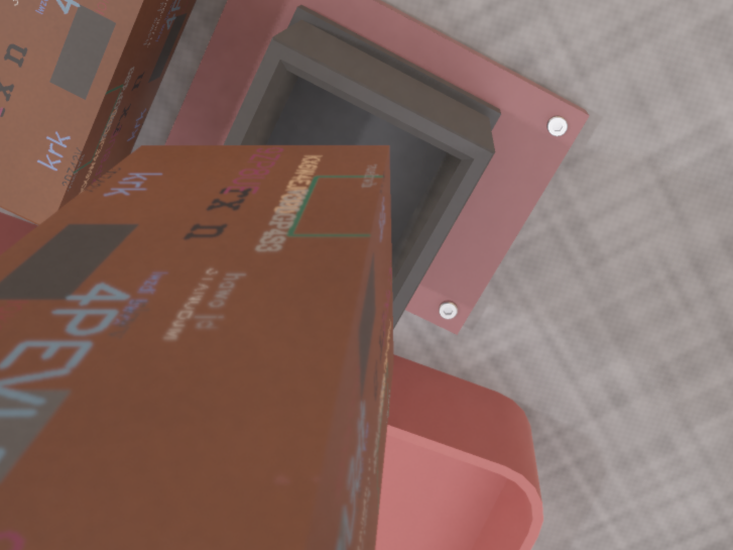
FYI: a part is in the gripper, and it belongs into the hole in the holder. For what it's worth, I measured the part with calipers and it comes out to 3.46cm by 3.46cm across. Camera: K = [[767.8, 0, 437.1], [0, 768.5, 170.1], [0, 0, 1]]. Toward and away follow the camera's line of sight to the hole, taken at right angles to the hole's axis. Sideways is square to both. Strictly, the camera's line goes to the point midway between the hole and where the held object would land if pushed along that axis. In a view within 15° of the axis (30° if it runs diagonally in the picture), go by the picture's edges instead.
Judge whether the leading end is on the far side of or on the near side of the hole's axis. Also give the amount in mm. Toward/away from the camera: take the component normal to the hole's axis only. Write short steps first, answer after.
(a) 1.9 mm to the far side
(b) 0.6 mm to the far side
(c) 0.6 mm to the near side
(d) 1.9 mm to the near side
Leading end at (275, 255), hole at (332, 200)
Gap along the axis ≈ 34.8 mm
Pushed straight in, it lands at (315, 181)
Its miss has a component of 9.1 px to the near side
Scale that way ≈ 4.87 px/mm
Offset = 9.1 / 4.87 = 1.9 mm
So: d

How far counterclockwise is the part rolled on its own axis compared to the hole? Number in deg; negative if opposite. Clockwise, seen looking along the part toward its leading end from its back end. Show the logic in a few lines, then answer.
Across its leading end, its midline runs from (165, 255) to (385, 255)
Matched to the hole, that would run from (172, 207) to (374, 301)
So it's rolled about 28° counterclockwise
So: 28

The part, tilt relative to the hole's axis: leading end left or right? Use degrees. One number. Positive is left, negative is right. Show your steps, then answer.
Leading end at (275, 255)
50 mm back along its center line: (159, 498)
If it were straight, that would be at (145, 491)
The difference has a component of 15.2 px right
At about 11.73 px/mm, that's 15.2 / 11.73 = 1.3 mm
Its back end leans asin(1.3 / 50) = 1° that way, so its leading end points left
So: 1

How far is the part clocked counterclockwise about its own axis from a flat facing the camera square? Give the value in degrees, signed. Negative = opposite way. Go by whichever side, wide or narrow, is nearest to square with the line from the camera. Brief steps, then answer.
Across its leading end, its midline runs from (165, 255) to (385, 255)
Square to the camera, that would run from (171, 209) to (375, 300)
So it's rolled about 27° counterclockwise
So: 27
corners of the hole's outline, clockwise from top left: (285, 72), (461, 162), (375, 316), (208, 236)
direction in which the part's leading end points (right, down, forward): [0.00, -0.32, 0.95]
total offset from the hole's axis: 4.8 mm
